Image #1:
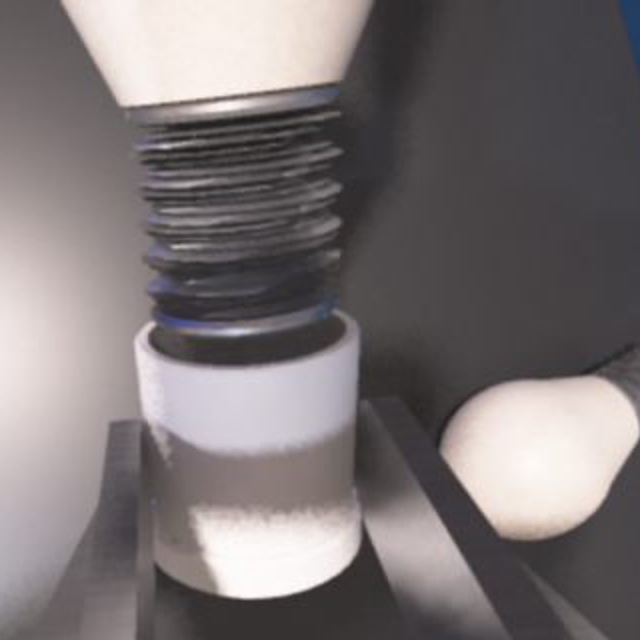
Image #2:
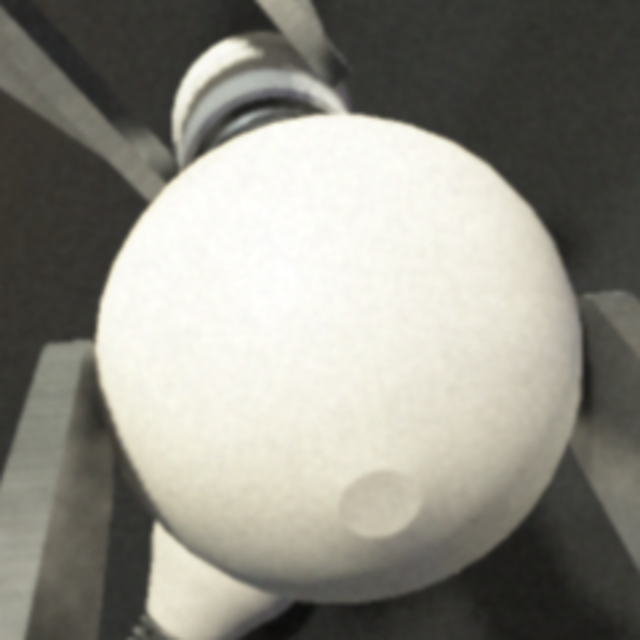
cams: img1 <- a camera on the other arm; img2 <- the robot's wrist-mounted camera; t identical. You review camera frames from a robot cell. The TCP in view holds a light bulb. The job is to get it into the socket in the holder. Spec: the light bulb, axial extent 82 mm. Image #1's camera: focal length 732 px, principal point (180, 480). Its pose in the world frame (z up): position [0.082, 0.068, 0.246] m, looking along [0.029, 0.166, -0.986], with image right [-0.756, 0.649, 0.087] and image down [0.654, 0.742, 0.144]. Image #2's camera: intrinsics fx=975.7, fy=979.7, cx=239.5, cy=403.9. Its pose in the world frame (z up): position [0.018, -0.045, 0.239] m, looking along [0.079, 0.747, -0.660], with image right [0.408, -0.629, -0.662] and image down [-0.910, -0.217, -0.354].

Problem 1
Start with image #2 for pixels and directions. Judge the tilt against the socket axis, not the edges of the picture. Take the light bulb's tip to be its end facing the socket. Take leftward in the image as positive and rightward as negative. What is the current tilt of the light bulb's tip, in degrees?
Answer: 2°
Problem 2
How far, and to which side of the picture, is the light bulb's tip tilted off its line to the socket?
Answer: 2° to the left
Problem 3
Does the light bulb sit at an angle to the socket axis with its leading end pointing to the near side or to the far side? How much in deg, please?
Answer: 1 deg to the near side
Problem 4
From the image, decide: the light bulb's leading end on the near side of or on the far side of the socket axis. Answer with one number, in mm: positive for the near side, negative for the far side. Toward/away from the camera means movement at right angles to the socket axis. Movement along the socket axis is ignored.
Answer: 0.2
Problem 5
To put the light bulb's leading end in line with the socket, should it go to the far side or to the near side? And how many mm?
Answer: 0.2 mm to the far side
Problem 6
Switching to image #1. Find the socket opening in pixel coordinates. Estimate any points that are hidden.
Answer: (245, 329)
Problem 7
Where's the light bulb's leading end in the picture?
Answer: (244, 310)
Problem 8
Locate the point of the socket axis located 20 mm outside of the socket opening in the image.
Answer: (239, 171)
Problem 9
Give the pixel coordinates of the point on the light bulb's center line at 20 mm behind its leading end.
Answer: (233, 148)
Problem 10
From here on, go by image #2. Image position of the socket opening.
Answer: (274, 182)
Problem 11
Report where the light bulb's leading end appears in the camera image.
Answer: (275, 187)
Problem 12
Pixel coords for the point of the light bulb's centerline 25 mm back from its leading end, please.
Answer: (296, 248)
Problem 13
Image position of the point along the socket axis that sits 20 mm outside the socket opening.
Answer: (284, 228)
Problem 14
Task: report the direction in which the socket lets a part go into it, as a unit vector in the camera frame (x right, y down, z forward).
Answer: [-0.04, -0.52, 0.85]
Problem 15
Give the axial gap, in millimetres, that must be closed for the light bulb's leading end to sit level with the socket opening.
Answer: 2.7 mm
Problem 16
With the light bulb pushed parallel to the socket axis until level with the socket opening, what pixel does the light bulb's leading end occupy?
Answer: (274, 181)
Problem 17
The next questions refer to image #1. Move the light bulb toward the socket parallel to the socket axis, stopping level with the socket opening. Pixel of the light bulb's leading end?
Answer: (244, 330)
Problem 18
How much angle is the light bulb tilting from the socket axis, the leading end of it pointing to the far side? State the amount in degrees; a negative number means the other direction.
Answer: -1
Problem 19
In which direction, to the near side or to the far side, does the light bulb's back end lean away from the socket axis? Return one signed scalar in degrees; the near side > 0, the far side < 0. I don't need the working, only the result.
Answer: -1
